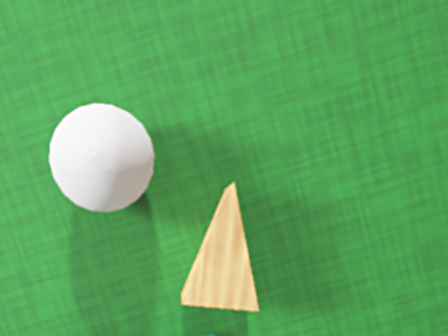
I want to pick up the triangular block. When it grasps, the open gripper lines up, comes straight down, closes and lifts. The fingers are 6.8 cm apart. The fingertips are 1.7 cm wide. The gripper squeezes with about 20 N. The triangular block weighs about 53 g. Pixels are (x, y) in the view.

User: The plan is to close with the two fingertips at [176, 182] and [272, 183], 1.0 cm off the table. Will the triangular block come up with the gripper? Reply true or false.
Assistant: true
